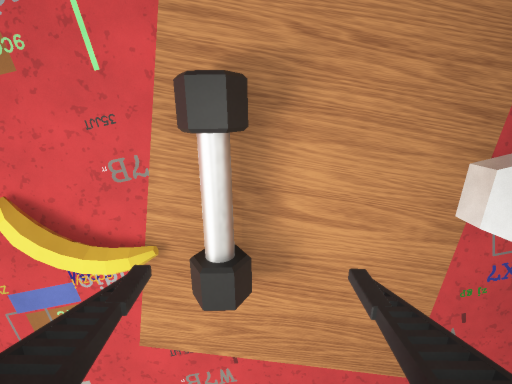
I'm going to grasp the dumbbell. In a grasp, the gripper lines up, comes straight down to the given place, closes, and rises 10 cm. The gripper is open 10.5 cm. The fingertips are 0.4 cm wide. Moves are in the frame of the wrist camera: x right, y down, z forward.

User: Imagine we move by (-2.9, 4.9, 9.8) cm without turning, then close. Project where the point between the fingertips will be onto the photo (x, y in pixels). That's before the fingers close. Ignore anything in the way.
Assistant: (219, 295)

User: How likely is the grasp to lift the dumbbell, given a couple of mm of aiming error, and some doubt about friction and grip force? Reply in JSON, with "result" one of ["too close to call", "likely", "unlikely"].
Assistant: {"result": "unlikely"}

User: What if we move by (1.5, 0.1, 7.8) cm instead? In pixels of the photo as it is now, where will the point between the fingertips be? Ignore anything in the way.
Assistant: (270, 246)

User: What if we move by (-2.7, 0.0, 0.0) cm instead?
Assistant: (200, 272)

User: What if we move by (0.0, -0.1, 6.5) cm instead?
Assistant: (252, 246)

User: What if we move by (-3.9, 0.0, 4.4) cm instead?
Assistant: (195, 253)
